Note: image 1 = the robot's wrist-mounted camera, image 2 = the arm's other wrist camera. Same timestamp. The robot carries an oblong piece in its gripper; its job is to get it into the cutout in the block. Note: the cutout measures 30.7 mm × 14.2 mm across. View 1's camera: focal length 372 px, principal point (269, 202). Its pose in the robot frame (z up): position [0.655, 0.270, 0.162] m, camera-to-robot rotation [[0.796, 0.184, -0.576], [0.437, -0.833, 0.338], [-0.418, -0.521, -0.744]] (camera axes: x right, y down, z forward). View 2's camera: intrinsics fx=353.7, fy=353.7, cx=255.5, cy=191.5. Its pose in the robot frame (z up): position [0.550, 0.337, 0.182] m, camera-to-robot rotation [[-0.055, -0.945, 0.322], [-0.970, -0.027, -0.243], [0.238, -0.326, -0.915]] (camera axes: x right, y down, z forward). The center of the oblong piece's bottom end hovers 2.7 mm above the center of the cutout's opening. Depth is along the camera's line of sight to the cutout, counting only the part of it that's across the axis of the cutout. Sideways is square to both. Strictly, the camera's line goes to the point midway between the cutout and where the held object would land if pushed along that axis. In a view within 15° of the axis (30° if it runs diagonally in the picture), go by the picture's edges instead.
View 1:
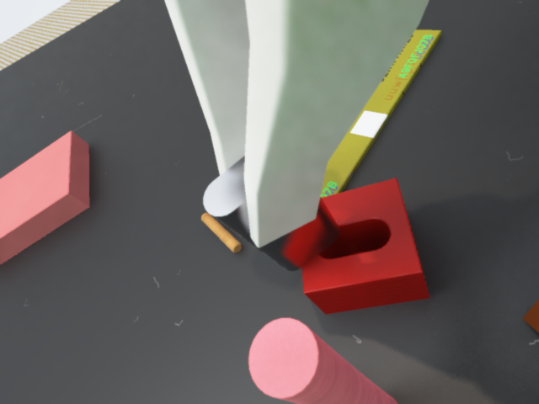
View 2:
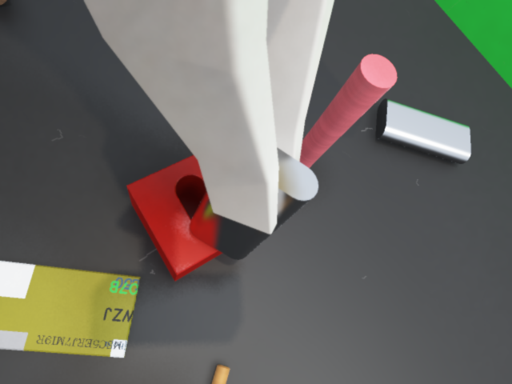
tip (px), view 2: (220, 235)
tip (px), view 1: (308, 243)
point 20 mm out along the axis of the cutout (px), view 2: (205, 189)
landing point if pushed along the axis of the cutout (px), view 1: (311, 246)
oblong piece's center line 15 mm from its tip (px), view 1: (297, 232)

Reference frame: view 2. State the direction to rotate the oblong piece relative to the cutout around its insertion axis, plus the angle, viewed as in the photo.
clockwise, 28°

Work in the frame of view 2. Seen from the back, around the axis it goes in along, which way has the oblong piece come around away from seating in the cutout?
Counterclockwise
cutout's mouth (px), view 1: (351, 238)

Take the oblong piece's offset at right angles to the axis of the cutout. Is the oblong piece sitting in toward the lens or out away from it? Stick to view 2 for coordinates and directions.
in

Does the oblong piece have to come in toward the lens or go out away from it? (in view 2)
out
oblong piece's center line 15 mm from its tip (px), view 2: (230, 223)

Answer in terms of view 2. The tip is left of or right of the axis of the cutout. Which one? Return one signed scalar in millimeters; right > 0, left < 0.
14
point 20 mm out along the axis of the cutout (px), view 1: (337, 213)

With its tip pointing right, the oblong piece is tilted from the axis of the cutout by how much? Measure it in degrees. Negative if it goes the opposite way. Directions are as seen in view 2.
-3

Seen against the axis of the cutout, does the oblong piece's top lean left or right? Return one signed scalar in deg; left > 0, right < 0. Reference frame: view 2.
-3

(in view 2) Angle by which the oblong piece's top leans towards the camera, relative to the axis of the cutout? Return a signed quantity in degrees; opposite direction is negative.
-9
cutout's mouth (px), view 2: (200, 204)
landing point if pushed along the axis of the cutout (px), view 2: (219, 237)
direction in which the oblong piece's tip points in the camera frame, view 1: [0.37, 0.39, 0.84]
